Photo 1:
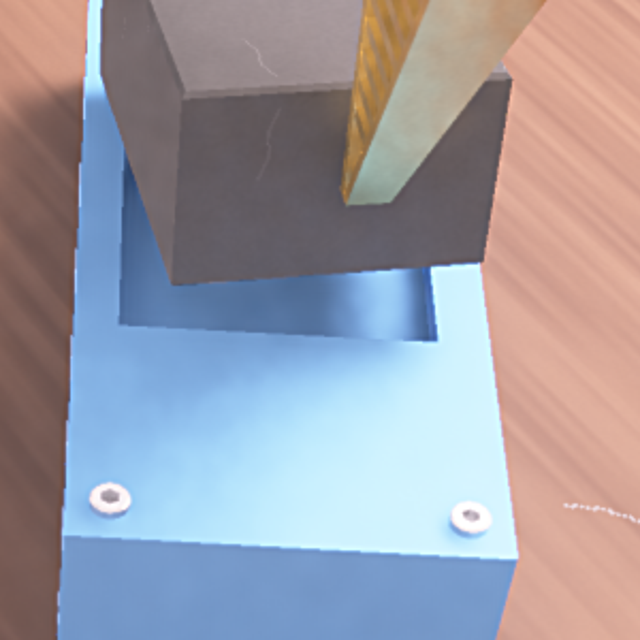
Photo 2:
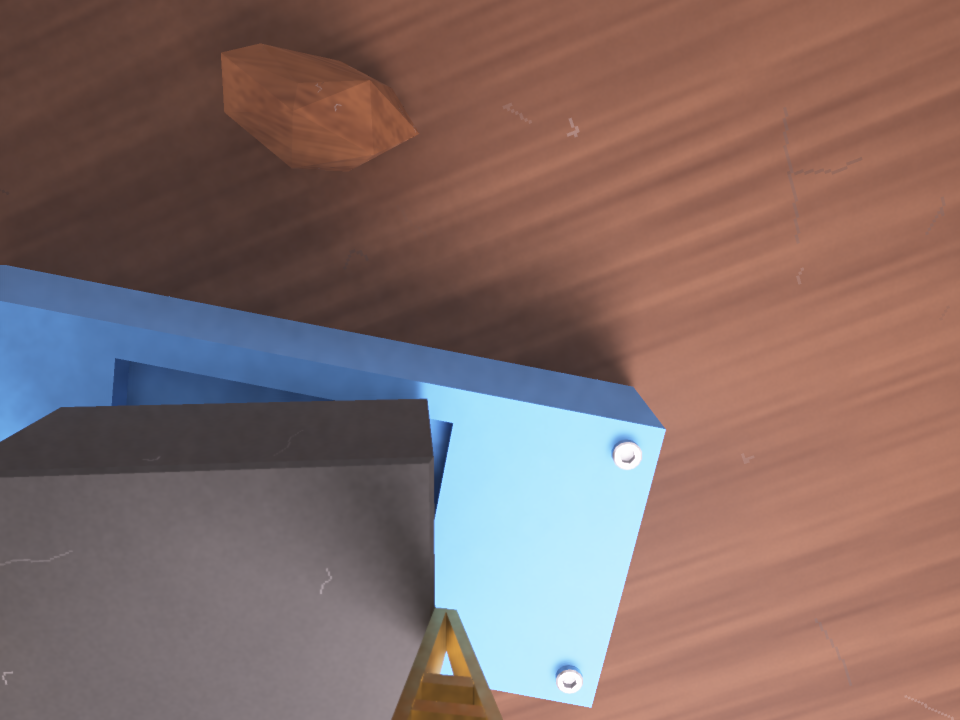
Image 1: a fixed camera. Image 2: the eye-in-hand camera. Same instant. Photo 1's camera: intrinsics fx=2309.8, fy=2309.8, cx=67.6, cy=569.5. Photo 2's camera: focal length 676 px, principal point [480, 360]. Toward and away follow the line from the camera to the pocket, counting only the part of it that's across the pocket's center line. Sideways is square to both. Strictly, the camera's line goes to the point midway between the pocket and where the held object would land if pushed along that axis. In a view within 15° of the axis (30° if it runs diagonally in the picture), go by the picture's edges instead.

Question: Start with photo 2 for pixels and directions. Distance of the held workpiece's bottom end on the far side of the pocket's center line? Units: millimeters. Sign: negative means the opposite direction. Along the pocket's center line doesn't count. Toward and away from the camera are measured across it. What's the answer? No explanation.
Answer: 0.3
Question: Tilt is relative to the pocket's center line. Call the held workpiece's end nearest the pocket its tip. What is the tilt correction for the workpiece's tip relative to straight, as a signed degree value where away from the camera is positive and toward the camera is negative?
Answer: -5°
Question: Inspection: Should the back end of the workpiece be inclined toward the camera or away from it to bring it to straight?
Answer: The back end should be inclined 5° away from the camera.
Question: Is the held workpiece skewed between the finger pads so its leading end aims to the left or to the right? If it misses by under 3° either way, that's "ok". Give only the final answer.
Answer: Left
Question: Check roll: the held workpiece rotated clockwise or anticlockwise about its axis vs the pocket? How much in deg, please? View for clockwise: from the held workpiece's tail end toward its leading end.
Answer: Anticlockwise, 11°
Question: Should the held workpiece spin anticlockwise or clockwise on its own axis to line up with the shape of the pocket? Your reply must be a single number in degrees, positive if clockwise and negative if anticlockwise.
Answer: 11
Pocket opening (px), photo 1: [273, 197]
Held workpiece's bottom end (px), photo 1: [279, 165]
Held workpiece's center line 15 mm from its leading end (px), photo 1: [288, 69]
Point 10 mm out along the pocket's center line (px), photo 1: [281, 139]
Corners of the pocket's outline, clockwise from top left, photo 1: [126, 67], [410, 83], [438, 342], [118, 325]
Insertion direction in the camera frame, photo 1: [-0.04, 0.67, 0.74]
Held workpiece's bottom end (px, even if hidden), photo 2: [258, 521]
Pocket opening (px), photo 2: [269, 506]
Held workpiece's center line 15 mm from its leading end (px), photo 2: [236, 568]
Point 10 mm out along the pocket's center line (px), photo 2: [249, 532]
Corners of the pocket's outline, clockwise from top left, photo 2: [115, 358], [453, 423], [411, 641], [98, 583]
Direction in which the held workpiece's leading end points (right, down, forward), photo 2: [-0.10, -0.22, 0.97]
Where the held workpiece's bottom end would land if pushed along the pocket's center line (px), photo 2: [269, 507]
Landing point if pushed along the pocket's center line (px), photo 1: [275, 197]
